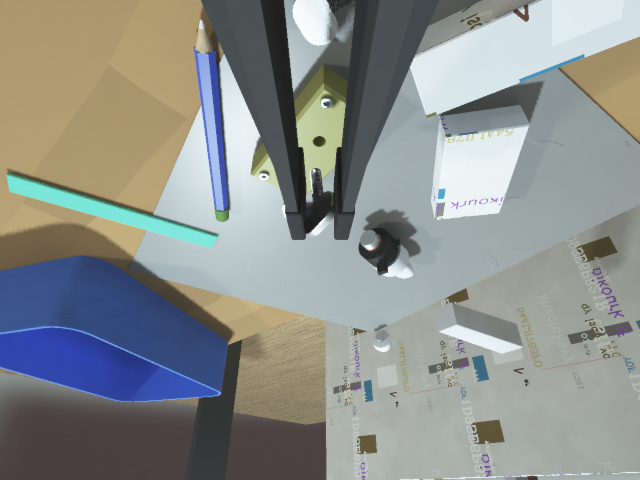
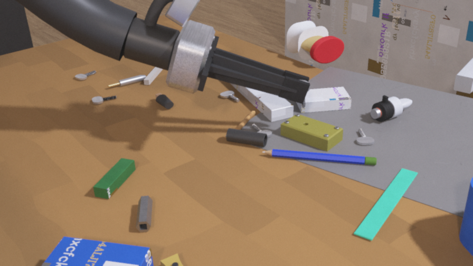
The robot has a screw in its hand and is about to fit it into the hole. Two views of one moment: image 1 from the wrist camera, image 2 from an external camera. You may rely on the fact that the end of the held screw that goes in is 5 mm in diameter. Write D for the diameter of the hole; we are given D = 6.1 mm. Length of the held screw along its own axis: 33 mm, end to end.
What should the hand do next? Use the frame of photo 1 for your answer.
Tilt the screw's back end 4° left and 6° to the far side, pivoting on its tip. Shift the screw 1.7 mm right and 2.6 mm to the far side. Then slide it straight in.
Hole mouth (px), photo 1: [319, 141]
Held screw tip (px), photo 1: [315, 172]
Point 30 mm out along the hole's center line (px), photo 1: [319, 187]
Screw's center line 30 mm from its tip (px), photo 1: [320, 220]
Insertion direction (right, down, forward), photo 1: [0.00, -0.82, 0.57]
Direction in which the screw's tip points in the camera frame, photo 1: [-0.07, -0.75, 0.66]
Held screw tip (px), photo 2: [303, 107]
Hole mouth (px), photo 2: [305, 123]
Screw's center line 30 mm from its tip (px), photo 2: [301, 83]
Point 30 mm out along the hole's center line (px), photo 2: [306, 101]
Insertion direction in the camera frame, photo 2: [0.04, 0.87, 0.48]
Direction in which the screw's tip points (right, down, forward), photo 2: [0.14, 0.90, 0.41]
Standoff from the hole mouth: 23.1 mm
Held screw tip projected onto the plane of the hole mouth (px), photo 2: [303, 124]
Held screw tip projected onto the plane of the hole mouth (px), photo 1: [315, 137]

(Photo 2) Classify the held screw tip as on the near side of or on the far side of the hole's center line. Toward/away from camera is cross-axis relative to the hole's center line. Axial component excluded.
Near side

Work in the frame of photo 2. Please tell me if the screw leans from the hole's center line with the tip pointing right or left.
Right
